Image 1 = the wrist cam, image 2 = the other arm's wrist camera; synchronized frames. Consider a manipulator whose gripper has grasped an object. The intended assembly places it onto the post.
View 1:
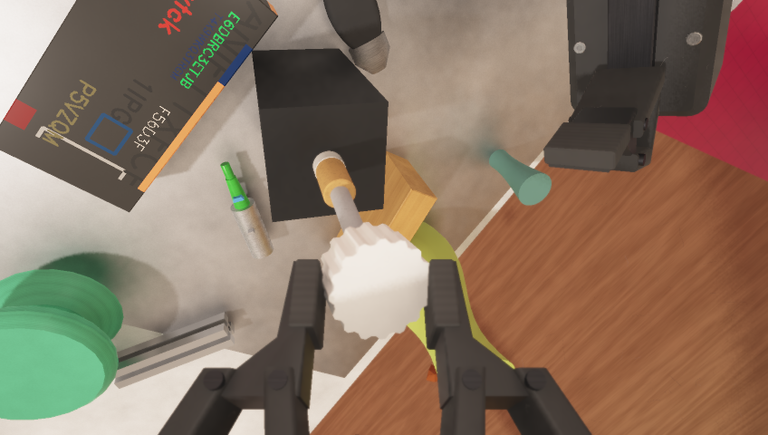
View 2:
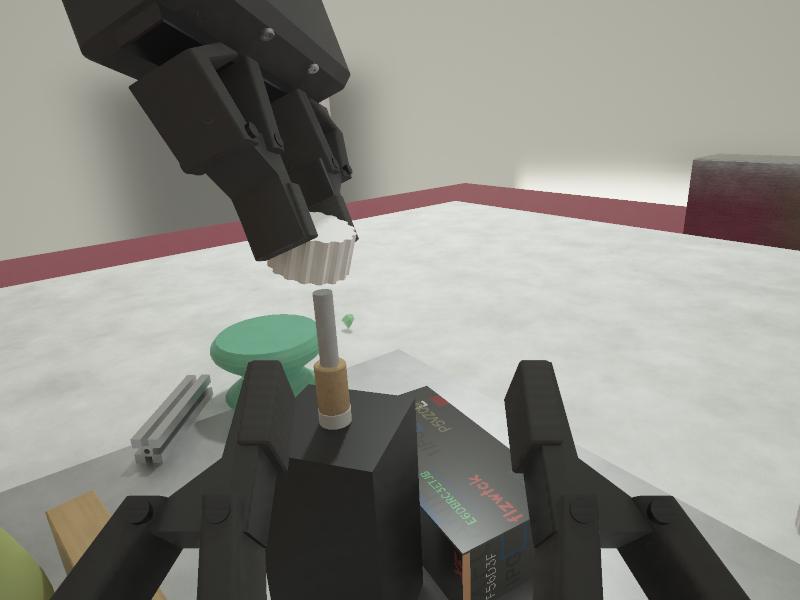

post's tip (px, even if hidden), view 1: x=357, y=239
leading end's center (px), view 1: x=366, y=268
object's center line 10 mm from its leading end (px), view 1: x=376, y=281
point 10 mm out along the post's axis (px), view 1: x=365, y=257
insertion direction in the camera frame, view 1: [-0.26, -0.52, 0.81]
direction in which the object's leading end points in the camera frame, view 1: [-0.29, -0.26, 0.92]
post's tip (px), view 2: x=322, y=292
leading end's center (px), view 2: x=308, y=266
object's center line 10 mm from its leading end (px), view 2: x=312, y=241
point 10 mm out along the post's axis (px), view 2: x=319, y=266
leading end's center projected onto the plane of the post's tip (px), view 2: x=311, y=292
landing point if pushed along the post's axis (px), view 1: x=359, y=249
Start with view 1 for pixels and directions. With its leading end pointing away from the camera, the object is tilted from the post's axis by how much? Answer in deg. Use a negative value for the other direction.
+15
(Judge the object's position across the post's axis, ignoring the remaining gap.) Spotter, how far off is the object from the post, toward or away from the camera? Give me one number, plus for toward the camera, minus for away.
-4.4 mm
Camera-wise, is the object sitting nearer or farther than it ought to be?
farther
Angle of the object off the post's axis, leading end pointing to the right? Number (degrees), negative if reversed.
-7
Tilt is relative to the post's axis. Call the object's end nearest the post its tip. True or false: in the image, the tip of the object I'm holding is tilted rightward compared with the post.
False
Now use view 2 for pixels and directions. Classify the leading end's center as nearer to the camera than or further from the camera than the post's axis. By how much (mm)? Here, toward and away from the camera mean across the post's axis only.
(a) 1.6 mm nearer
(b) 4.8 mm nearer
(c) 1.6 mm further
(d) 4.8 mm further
c
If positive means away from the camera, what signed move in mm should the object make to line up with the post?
-1.6 mm
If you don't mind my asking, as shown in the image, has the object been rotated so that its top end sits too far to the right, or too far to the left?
Its top end sits 13° too far to the right.
